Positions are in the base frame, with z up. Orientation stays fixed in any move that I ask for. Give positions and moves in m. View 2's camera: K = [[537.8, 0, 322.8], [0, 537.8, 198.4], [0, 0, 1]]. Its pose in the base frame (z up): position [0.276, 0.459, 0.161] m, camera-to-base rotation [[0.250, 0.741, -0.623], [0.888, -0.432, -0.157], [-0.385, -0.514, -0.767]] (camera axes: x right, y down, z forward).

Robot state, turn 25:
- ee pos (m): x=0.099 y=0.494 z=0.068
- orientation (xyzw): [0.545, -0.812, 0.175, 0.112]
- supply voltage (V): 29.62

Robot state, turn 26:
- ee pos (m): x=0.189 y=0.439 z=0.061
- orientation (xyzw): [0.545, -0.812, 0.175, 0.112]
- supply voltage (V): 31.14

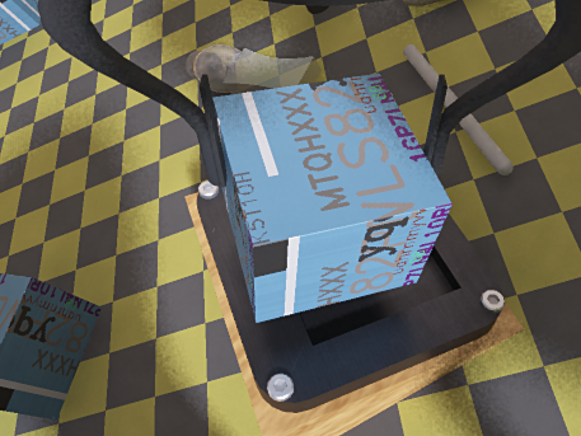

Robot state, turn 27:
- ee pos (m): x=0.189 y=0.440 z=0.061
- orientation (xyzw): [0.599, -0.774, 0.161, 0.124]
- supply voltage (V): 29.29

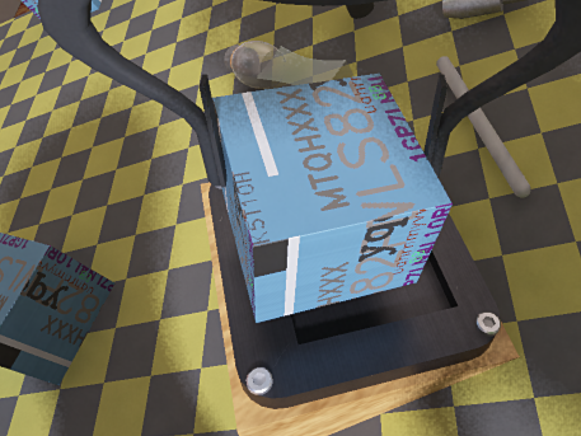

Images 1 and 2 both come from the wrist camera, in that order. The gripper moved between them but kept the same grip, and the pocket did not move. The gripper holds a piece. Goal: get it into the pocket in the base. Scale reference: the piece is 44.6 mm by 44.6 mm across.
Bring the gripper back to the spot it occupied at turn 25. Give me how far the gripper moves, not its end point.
x=-0.090 y=0.054 z=0.007

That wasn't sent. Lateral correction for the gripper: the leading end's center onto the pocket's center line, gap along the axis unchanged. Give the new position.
x=0.191 y=0.451 z=0.056

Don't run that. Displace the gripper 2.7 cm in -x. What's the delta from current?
x=-0.027 y=0.000 z=0.000
